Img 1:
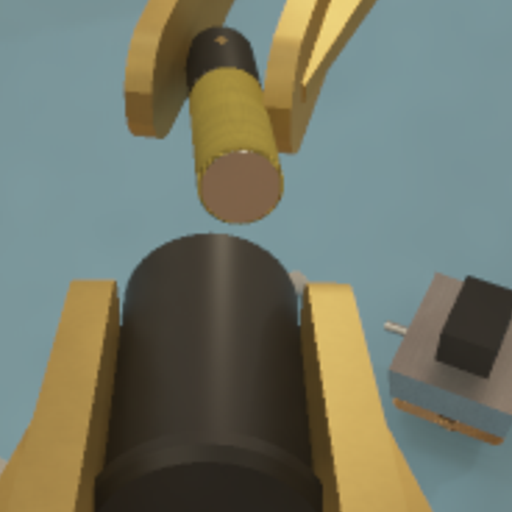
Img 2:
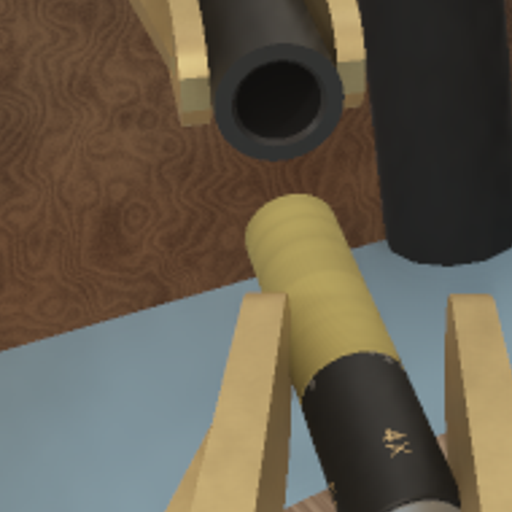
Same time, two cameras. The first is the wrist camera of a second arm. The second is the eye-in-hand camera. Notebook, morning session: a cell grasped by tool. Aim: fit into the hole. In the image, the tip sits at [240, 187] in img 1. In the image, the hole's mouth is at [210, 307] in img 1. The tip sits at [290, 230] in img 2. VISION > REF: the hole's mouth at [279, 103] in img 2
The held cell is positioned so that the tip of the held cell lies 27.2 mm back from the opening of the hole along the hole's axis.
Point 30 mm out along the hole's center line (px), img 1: [212, 162]
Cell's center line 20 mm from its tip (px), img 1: [229, 121]
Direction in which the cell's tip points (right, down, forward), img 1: [0.05, 0.40, -0.92]
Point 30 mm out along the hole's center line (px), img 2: [325, 227]
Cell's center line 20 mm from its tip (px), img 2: [337, 349]
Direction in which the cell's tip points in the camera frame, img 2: [-0.26, -0.50, 0.83]
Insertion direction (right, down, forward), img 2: [-0.20, -0.46, 0.87]
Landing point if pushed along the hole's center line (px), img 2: [254, 118]
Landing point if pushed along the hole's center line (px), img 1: [244, 322]

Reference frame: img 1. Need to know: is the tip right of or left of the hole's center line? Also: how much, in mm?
3.4 mm right

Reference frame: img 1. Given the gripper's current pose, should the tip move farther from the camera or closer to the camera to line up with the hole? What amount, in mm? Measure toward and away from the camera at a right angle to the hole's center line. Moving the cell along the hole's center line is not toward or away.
1.9 mm closer

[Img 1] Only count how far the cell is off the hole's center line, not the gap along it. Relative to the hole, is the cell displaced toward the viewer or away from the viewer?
Away from the viewer

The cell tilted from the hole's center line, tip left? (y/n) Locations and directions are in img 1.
No

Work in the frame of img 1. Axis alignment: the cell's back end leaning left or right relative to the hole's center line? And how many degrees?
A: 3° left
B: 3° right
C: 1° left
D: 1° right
A

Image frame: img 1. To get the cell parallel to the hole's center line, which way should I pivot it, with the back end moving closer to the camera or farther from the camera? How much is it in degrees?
3° closer

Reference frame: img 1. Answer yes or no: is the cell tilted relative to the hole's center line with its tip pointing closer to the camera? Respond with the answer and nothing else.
Yes

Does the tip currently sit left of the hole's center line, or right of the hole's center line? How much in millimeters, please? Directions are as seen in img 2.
3.8 mm left

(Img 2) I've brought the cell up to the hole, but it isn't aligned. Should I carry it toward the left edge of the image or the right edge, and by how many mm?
The right edge, 3.8 mm
